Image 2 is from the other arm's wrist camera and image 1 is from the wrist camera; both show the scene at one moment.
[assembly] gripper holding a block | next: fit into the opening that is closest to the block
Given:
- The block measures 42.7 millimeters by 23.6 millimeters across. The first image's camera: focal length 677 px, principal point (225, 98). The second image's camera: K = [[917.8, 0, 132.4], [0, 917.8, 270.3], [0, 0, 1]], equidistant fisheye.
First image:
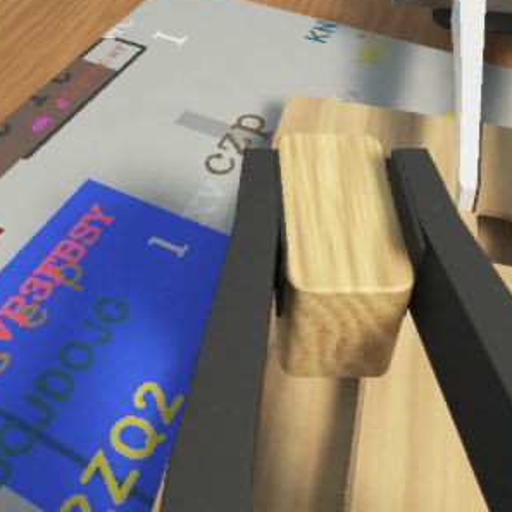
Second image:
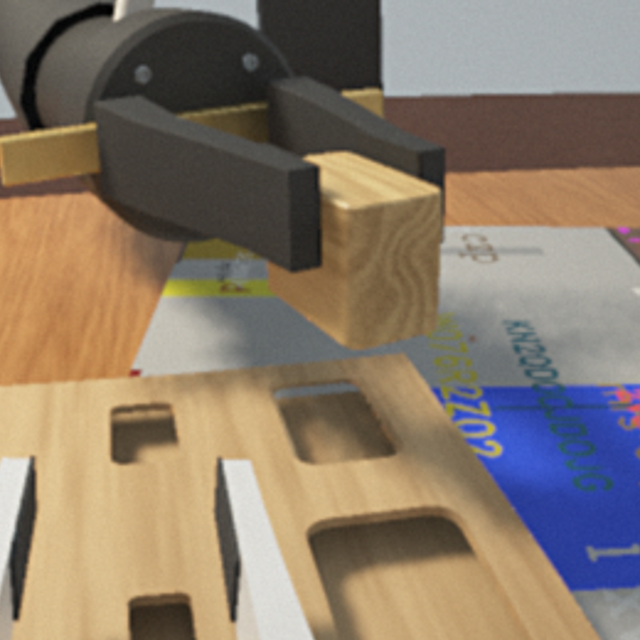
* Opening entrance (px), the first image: (303, 427)
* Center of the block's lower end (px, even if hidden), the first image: (324, 292)
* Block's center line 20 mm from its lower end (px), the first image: (333, 235)
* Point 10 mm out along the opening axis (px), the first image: (305, 407)
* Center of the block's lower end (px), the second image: (348, 307)
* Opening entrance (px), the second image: (331, 414)
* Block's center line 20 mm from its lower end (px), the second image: (348, 223)
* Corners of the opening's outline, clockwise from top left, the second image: (270, 381), (356, 373), (402, 452), (301, 463)
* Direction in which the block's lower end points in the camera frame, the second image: [0.08, 0.94, 0.34]
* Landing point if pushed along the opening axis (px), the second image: (344, 443)
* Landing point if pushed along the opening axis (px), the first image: (314, 373)

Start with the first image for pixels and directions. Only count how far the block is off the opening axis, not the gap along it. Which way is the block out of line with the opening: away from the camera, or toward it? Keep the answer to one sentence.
It is out of line away from the camera.

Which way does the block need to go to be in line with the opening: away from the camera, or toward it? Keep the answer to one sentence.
It needs to go toward the camera.

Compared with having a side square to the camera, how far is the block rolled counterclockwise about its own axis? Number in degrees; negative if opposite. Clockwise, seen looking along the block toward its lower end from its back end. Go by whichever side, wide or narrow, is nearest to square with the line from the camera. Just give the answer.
14

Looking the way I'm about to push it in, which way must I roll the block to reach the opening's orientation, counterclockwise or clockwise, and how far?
Clockwise, 15°.
